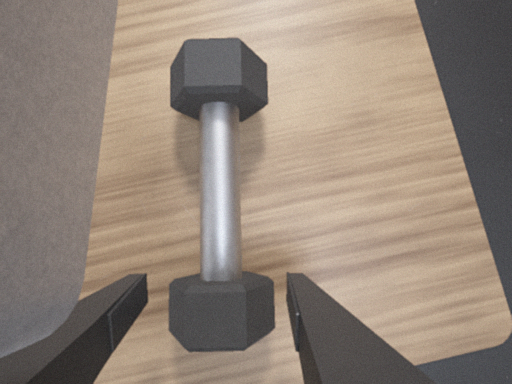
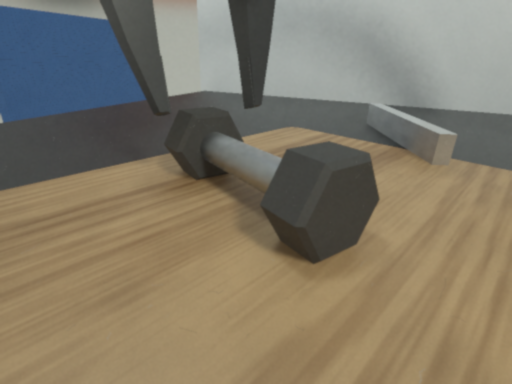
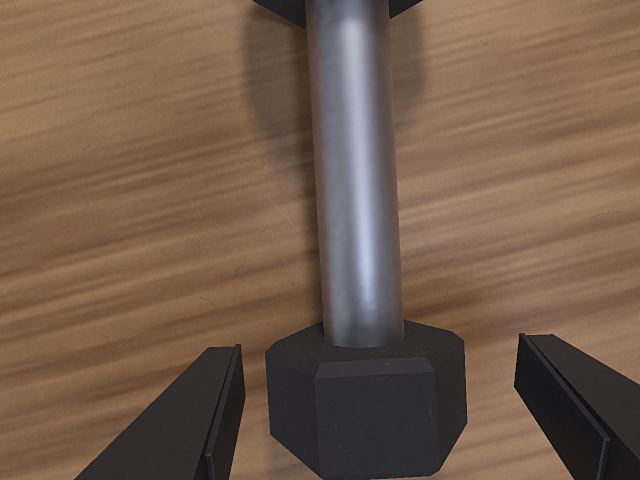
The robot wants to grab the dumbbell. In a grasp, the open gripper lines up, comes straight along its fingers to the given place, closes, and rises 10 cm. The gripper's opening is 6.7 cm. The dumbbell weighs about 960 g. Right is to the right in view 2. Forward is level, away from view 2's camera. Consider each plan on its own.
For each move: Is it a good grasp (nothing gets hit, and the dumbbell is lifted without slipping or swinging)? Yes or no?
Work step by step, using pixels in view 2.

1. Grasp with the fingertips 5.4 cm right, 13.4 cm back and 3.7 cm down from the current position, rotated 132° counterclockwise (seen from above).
Open fingertips: (225, 249) and (391, 277)
Their height above the table: 1.7 cm
Way in: clear.
Between the pads: nothing. They close 0.6 cm to the side of it.
Answer: No

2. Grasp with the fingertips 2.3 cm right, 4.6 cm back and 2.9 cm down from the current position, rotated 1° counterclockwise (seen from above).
Open fingertips: (191, 178) and (278, 160)
Their height above the table: 2.5 cm
Way in: clear.
The fingers overlap it by 1.5 cm from their tips.
Width at the pads: 2.3 cm
Once gripped, the pads press on it head-on.
Weight: about 960 g
Center of mass: (249, 164)
The pads can hold that.
Answer: Yes
